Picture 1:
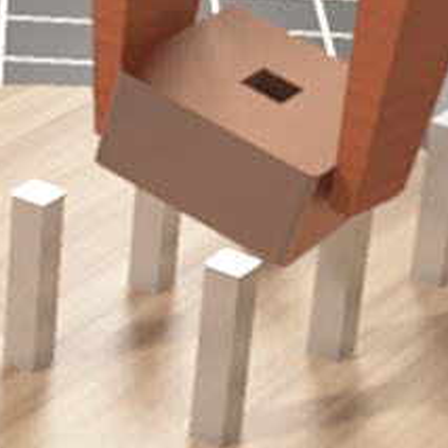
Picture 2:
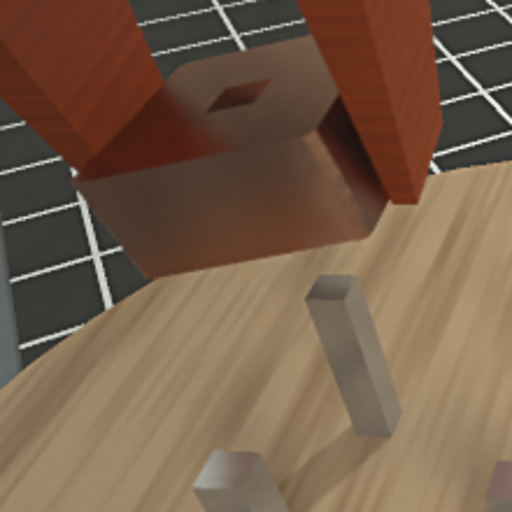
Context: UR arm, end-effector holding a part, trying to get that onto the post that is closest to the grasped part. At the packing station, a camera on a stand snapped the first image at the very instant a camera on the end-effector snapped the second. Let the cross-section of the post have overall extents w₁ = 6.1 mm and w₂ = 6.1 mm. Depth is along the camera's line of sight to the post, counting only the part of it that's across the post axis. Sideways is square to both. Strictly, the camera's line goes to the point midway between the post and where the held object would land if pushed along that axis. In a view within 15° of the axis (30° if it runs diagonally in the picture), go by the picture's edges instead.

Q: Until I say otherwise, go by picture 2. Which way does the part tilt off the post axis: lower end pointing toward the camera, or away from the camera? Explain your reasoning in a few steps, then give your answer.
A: If it were straight, the part would be seen about 60° from end-on
It's seen about 67° from end-on
Its top leans 67 - 60 = 7° away from the camera, so its lower end points toward the camera
Answer: toward

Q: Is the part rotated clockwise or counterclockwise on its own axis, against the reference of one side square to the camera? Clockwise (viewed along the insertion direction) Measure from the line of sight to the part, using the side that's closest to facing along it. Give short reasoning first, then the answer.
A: Across its lower end, its midline runs from [194, 212] to [405, 170]
Square to the camera, that would run from [184, 246] to [404, 140]
So it's rolled about 34° clockwise
Answer: clockwise

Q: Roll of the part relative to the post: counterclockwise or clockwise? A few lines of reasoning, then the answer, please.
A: Across its lower end, its midline runs from [194, 212] to [405, 170]
Matched to the post, that would run from [196, 209] to [403, 173]
So it's rolled about 3° counterclockwise
Answer: counterclockwise

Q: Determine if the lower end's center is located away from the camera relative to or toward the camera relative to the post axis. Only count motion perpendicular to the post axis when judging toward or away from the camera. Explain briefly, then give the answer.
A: Picture 2: lower end at [298, 191], post at [331, 287]
Picture 1: lower end at [241, 176], post at [232, 262]
Let g be the gap along the axis, d the offset away from picture 2's camera, and s the offset to the right in picture 2
s ≈ 0.0 mm
In picture 2 it looks 14.6 mm out along the axis: 0.82 g + 0.58 d = 14.6
In picture 1 it looks 12.7 mm out along the axis: 0.9 g - 0.44 d - 0.01 s = 12.7
Solving: g = 15.6 mm, d = 3.1 mm
Answer: away
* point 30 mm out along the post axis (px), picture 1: [251, 79]
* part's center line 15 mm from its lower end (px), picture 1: [270, 91]
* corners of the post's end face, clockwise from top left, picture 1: [205, 263], [226, 249], [260, 261], [239, 275]
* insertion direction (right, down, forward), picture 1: [-0.06, 0.87, 0.48]
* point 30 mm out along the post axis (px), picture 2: [270, 113]
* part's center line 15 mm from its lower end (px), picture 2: [242, 100]
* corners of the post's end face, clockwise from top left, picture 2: [319, 274], [357, 275], [344, 300], [304, 299]
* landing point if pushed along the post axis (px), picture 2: [328, 276]
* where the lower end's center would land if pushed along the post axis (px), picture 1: [232, 271]

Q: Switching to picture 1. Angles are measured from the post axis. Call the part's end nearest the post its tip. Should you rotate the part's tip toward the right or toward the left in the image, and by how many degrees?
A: Toward the right, 11°

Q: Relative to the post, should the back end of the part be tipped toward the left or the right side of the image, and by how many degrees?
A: Toward the left side, 11 degrees
